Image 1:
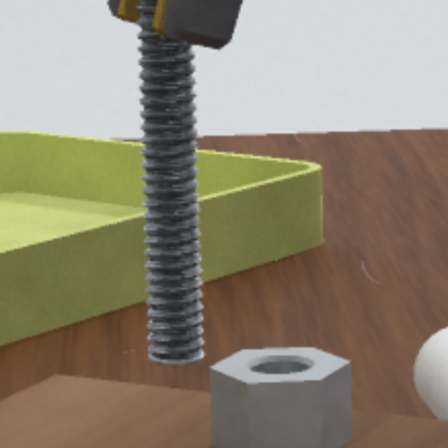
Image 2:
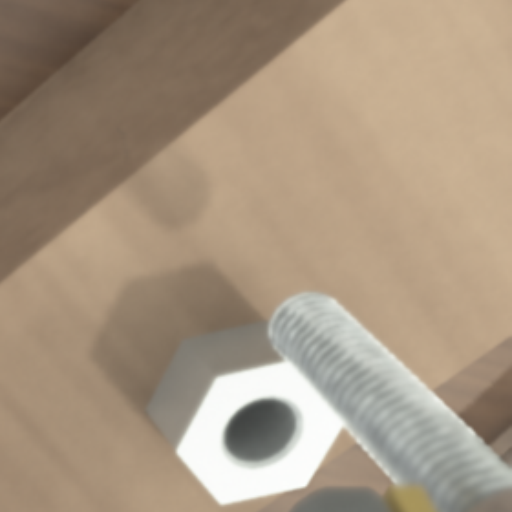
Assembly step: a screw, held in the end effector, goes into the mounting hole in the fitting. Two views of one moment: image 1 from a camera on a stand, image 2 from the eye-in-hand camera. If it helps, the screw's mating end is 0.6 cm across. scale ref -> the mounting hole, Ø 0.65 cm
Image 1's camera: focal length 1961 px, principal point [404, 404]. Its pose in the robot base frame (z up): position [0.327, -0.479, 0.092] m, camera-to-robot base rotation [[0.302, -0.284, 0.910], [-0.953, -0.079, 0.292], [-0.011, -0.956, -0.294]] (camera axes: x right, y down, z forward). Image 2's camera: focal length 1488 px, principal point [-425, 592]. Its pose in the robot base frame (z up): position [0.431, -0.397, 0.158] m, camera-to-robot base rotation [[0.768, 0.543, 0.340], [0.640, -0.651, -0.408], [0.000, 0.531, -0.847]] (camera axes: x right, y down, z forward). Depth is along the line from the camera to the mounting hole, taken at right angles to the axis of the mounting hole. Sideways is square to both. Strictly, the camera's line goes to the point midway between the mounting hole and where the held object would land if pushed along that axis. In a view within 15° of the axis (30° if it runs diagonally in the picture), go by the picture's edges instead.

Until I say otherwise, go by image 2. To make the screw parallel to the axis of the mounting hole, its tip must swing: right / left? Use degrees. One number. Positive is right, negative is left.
-2
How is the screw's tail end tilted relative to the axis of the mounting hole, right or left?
left
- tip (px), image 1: [176, 358]
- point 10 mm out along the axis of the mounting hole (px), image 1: [277, 274]
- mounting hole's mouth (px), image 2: [262, 433]
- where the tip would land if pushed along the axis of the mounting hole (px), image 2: [292, 313]
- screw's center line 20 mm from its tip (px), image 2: [399, 423]
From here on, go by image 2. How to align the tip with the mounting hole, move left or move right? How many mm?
9 mm left
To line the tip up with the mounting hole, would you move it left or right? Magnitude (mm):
9 mm left
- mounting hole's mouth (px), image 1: [280, 364]
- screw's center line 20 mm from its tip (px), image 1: [170, 173]
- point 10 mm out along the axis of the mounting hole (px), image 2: [307, 484]
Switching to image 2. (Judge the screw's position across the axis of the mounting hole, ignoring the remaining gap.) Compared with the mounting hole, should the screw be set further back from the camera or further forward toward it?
Further back
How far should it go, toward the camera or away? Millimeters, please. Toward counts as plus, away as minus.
-8 mm
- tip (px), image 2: [301, 322]
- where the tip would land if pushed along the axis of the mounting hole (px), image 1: [177, 377]
